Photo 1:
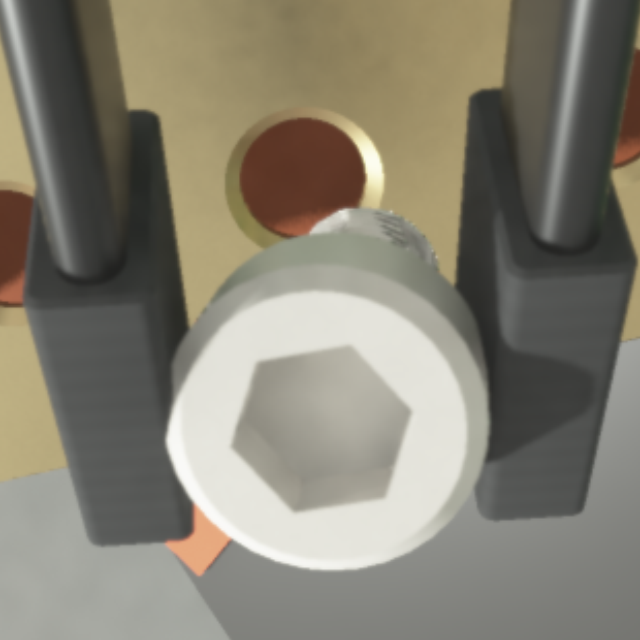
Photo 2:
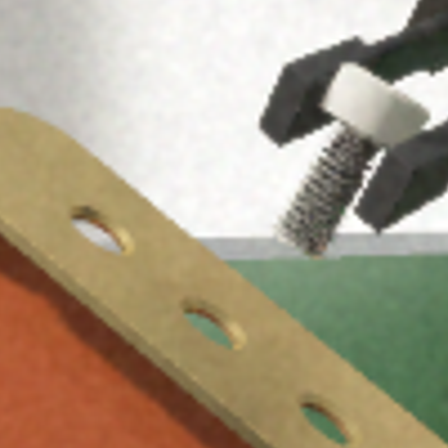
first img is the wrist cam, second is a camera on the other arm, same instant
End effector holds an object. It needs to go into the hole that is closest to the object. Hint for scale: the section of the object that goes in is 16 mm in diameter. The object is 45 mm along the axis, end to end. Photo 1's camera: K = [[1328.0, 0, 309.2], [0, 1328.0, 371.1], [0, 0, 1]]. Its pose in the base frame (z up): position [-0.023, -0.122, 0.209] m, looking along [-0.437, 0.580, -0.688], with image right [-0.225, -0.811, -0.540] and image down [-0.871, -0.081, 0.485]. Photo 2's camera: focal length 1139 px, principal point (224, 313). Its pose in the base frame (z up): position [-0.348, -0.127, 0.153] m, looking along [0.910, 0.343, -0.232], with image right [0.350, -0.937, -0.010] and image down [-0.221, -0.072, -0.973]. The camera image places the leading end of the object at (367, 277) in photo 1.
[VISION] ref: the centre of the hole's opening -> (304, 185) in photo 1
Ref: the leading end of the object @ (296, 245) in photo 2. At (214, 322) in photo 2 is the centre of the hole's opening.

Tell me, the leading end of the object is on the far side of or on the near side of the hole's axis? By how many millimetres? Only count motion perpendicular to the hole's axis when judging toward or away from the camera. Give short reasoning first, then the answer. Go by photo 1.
Photo 1: tip at (367, 277), hole at (304, 185)
Photo 2: tip at (296, 245), hole at (214, 322)
Let g be the gap along the axis, d the offset away from photo 1's camera, and s the offset to the right in photo 1
s ≈ 5.5 mm
In photo 1 it looks 10.6 mm out along the axis: 0.31 g + 0.95 d - 0.05 s = 10.6
In photo 2 it looks 27.9 mm out along the axis: 0.92 g - 0.39 d - 0.08 s = 27.9
Solving: g = 31.3 mm, d = 1.2 mm
=> far side, 1.2 mm

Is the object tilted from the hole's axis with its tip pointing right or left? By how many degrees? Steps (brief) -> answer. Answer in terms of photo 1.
Tip at (367, 277)
30 mm back along its center line: (341, 366)
If it were straight, that would be at (396, 408)
The difference has a component of 47.8 px left
At about 11.65 px/mm, that's 47.8 / 11.65 = 4.1 mm
Its rear end leans asin(4.1 / 30) = 8° that way, so its tip points right
=> right, 8°

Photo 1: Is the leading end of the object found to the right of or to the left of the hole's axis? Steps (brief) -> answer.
Tip at (367, 277), hole at (304, 185)
Gap along the axis ≈ 31.4 mm
Pushed straight in, it lands at (347, 185)
Its miss has a component of 43.0 px right
Scale that way ≈ 7.83 px/mm
Offset = 43.0 / 7.83 = 5.5 mm
=> right

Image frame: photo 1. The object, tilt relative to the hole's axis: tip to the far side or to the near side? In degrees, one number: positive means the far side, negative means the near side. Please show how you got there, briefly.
If it were straight, the object would be seen about 23° from end-on
It's seen about 15° from end-on
Its rear end leans 23 - 15 = 8° to the near side, so its tip points to the far side
=> 8
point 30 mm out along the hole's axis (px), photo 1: (314, 272)
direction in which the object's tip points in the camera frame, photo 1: [0.12, -0.32, 0.94]
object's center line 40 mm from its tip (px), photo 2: (379, 104)
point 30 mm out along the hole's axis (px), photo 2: (278, 235)
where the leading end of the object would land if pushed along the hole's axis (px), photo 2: (227, 337)
